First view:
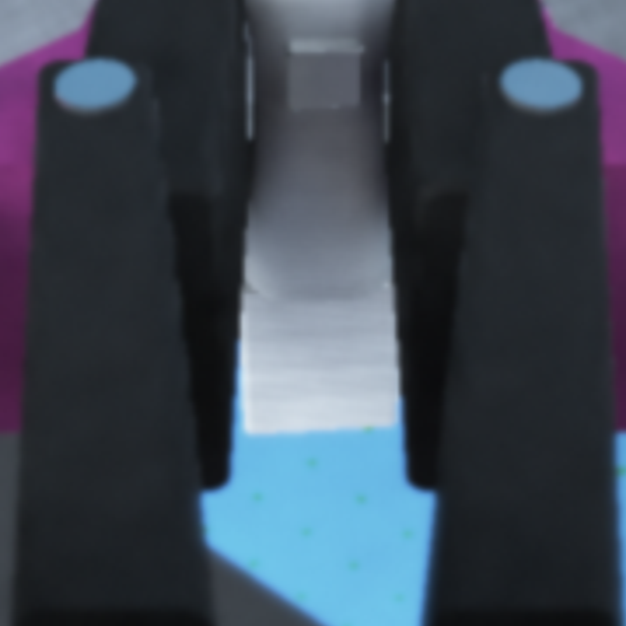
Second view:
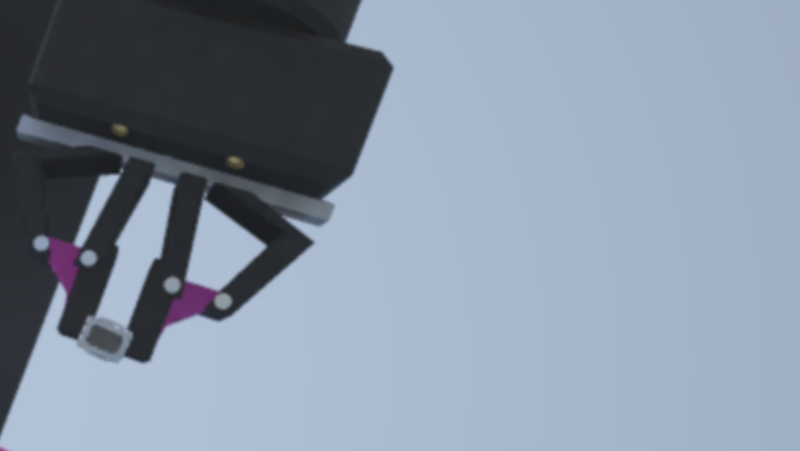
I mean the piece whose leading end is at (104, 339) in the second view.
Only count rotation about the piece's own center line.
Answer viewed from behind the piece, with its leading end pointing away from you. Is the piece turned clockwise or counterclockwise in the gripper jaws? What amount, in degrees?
4 degrees counterclockwise

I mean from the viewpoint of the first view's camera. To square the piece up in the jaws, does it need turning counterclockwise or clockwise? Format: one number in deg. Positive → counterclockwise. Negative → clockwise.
-4
